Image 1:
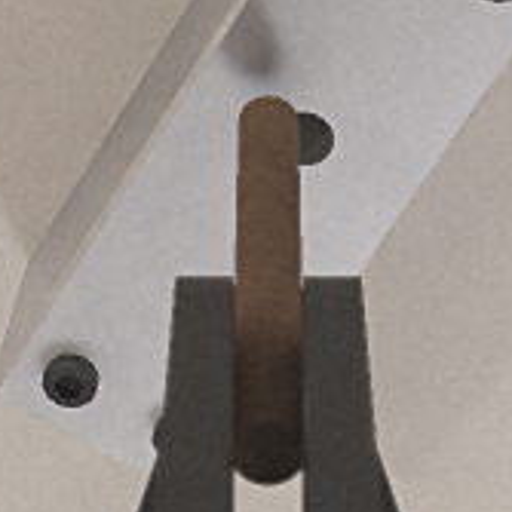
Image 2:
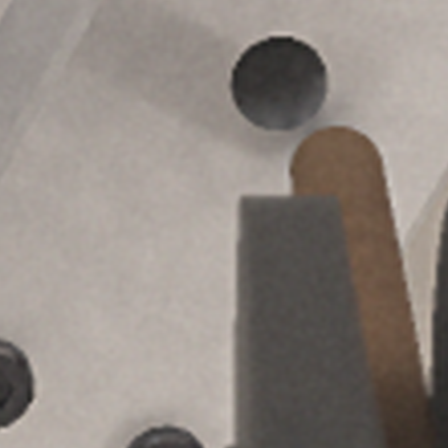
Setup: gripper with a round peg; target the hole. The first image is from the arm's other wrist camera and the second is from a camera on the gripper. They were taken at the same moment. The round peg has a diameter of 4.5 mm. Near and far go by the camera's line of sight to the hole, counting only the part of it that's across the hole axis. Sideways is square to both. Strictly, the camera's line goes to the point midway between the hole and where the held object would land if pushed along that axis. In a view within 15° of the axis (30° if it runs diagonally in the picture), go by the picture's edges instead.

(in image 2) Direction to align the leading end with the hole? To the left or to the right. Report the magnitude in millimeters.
Left, 0.9 mm
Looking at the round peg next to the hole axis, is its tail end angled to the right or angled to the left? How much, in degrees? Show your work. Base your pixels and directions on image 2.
Leading end at (336, 171)
10 mm back along its center line: (347, 241)
If it were straight, that would be at (365, 237)
The difference has a component of 17.9 px to the left
At about 22.48 px/mm, that's 17.9 / 22.48 = 0.8 mm
Its tail end leans asin(0.8 / 10) = 5° that way, so its leading end points to the right
Answer: Left, 5 degrees
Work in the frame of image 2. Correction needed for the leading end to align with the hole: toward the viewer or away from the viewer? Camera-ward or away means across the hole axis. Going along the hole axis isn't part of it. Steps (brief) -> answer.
Image 2: leading end at (336, 171), hole at (279, 83)
Image 1: leading end at (268, 122), hole at (303, 139)
Let g be the gap along the axis, d the offset away from image 2's camera, and s the offset to the right in image 2
s ≈ 0.9 mm
In image 2 it looks 4.9 mm out along the axis: 0.29 g + 0.96 d - 0.01 s = 4.9
In image 1 it looks -0.8 mm out along the axis: 0.49 g - 0.76 d + 0.43 s = -0.8
Solving: g = 3.8 mm, d = 4.0 mm
Answer: Toward
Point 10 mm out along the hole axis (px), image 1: (293, 206)
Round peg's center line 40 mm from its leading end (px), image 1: (268, 438)
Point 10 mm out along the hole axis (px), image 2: (304, 143)
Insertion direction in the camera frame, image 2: [-0.08, -0.34, 0.94]
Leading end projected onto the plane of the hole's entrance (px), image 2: (327, 148)
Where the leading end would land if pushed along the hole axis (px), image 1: (272, 99)
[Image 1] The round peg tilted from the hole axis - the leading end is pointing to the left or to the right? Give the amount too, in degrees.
Left, 4 degrees
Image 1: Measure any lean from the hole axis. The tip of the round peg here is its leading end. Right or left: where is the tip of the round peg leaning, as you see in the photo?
left
